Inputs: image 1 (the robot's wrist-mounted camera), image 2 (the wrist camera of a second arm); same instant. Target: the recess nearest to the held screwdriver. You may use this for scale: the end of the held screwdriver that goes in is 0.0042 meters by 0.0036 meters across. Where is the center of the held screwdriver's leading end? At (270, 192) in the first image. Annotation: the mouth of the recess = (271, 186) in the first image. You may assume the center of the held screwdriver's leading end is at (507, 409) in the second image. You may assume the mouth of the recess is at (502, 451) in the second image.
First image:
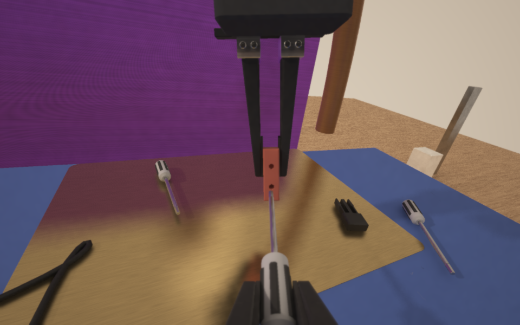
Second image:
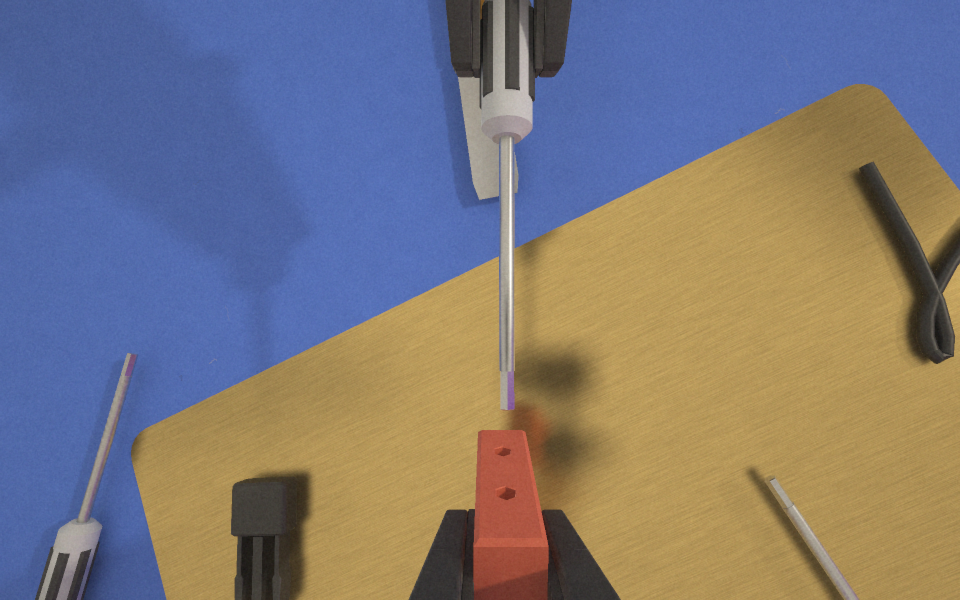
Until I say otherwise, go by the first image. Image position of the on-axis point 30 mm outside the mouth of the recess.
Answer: (273, 196)

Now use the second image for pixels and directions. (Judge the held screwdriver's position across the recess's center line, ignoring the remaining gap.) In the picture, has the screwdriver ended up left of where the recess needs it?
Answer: No

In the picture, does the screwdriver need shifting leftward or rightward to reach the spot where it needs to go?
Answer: It needs shifting leftward.

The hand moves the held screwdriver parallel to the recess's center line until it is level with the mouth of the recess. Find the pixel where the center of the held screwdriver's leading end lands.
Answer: (506, 447)

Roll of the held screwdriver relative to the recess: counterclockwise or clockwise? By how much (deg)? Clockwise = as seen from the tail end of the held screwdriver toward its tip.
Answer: Hard to tell from this view: probably between 21° clockwise and 8° counterclockwise. A closer look or another angle would help.

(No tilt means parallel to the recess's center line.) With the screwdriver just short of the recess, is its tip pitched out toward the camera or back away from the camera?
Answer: Out toward the camera

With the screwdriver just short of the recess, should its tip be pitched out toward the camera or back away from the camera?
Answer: Back away from the camera

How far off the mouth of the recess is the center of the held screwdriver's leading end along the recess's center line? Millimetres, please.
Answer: 10.6 mm

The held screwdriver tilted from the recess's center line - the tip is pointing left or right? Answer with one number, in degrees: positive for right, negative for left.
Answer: 0

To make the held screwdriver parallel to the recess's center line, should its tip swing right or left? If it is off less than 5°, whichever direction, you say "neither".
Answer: neither

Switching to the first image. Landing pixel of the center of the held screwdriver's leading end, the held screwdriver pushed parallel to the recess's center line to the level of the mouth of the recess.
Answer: (270, 189)

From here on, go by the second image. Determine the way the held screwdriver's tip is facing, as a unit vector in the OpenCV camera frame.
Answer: [0.00, 1.00, -0.07]

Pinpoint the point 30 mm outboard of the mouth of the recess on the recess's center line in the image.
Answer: (503, 339)

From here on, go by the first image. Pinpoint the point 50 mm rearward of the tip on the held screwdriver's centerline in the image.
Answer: (273, 230)

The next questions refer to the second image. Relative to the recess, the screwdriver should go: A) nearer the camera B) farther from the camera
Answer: A
